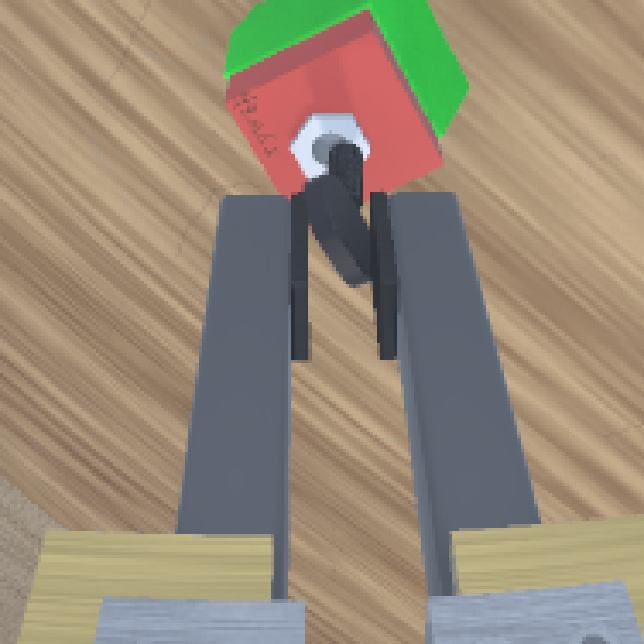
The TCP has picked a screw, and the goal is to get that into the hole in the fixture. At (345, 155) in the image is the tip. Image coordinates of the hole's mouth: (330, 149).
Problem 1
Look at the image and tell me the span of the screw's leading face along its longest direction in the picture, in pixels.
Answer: 35
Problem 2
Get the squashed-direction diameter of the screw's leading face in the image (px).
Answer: 28
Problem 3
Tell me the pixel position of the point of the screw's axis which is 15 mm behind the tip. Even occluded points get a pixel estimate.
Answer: (343, 209)
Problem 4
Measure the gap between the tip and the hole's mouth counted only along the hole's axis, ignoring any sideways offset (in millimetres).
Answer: 2.9
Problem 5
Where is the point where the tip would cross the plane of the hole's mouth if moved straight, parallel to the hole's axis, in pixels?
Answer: (345, 148)
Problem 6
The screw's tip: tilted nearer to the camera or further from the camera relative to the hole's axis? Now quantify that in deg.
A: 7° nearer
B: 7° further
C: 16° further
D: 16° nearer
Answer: A
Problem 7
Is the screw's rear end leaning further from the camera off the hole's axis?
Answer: Yes
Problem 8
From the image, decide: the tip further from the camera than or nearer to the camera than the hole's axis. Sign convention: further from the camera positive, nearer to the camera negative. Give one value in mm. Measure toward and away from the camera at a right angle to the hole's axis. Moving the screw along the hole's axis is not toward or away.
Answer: -0.1
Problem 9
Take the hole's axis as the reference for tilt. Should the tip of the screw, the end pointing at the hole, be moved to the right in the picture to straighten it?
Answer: No
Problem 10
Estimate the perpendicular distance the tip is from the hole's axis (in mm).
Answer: 2.5
